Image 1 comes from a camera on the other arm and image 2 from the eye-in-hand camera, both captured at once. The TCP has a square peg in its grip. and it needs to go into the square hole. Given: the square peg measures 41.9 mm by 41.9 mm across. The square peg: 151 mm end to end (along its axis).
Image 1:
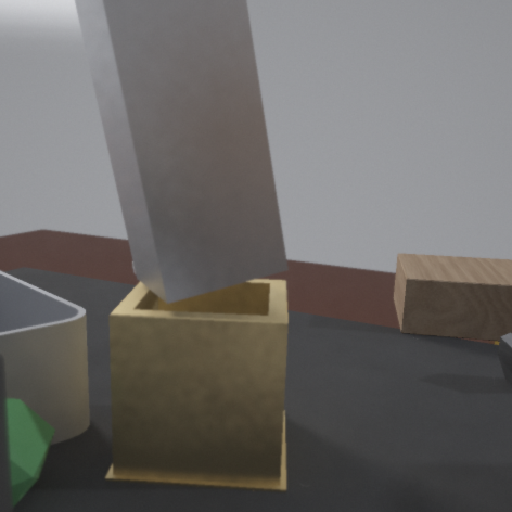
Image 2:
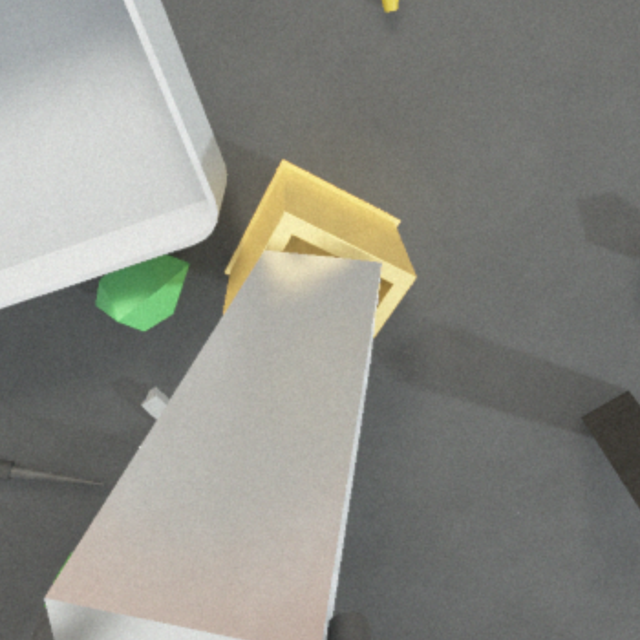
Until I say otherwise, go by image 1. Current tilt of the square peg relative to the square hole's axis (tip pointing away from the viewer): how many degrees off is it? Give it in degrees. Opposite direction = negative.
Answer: +1

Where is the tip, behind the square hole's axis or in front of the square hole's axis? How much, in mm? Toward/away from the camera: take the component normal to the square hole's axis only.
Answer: behind, 2 mm

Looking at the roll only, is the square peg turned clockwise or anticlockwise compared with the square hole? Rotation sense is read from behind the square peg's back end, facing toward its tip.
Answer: anticlockwise

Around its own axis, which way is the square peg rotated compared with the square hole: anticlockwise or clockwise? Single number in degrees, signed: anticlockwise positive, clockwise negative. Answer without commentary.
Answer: +26

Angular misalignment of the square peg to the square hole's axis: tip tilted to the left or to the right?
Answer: right
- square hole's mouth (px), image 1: [207, 295]
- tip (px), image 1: [208, 274]
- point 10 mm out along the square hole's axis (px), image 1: [208, 267]
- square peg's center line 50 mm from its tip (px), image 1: [180, 128]
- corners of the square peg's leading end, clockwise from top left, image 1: [137, 278], [240, 251], [288, 270], [167, 303]
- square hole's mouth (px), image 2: [315, 305]
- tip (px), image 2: [318, 309]
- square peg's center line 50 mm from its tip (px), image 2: [294, 380]
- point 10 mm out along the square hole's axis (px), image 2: [316, 318]
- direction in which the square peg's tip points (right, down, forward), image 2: [0.21, -0.48, 0.85]
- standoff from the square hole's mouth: 7 mm
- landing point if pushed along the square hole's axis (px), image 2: [317, 300]
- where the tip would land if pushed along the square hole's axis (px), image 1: [207, 293]

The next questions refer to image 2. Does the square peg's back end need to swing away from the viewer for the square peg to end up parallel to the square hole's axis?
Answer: yes

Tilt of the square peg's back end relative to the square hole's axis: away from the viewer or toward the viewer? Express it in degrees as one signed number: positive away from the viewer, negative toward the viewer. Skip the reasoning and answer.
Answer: -4
